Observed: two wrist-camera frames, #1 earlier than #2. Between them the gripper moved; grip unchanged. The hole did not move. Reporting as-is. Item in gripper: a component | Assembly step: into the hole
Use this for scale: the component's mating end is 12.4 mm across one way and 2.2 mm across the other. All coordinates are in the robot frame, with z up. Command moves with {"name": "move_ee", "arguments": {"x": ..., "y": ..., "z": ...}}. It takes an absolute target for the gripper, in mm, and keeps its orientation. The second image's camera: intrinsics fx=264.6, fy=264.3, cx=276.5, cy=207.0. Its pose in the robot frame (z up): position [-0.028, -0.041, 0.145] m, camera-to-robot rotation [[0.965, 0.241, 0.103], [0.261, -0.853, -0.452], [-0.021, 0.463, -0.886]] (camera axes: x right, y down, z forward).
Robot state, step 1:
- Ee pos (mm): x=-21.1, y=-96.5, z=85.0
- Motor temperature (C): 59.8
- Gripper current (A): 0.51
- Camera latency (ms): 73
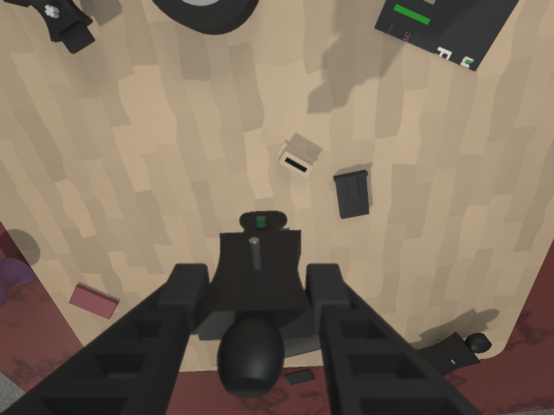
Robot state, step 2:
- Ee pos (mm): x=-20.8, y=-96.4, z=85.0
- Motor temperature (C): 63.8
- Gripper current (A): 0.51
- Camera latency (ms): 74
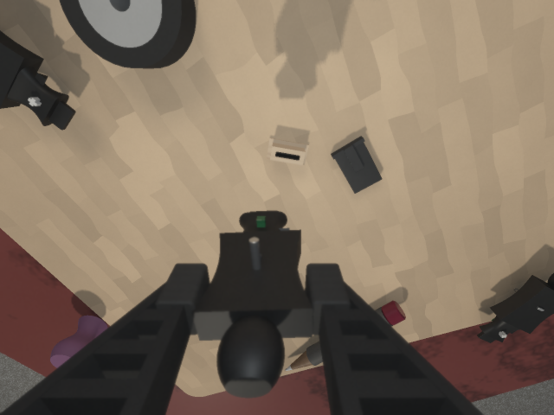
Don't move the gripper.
{"name": "move_ee", "arguments": {"x": -20.8, "y": -96.4, "z": 85.0}}

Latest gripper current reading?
0.51 A

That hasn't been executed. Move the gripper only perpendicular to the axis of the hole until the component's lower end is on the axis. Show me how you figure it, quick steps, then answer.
Now at x=-20.8, y=-96.4, z=85.0
Move by x=6.2, y=17.8, z=0.0
x: -20.8 + 6.2 = -14.6
y: -96.4 + 17.8 = -78.6
z: 85.0 + 0.0 = 85.0
=> {"name": "move_ee", "arguments": {"x": -14.6, "y": -78.6, "z": 85.0}}

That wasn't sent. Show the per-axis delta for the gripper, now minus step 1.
x=0.3, y=0.1, z=0.0
